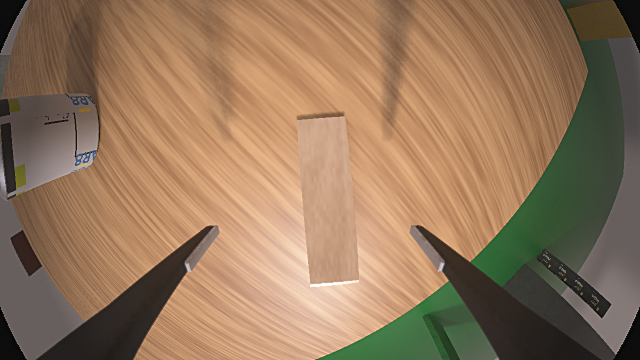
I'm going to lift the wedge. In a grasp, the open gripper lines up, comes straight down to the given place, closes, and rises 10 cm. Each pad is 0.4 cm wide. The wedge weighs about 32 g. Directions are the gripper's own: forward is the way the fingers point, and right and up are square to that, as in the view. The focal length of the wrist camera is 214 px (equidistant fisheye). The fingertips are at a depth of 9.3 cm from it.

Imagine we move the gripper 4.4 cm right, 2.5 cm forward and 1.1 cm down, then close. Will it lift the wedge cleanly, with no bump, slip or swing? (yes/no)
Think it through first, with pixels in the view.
Open fingertips: [312, 227] and [449, 220]
Their height above the table: 2.2 cm
Way in: a finger hits the wedge at [311, 232].
Answer: no

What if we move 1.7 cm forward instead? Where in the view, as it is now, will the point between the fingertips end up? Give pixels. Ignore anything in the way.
[314, 215]

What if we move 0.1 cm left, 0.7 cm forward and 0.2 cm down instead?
[311, 229]

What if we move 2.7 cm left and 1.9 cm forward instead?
[264, 213]

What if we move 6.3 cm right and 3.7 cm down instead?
[424, 281]

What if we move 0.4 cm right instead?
[323, 232]

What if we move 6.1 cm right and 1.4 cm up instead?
[443, 201]
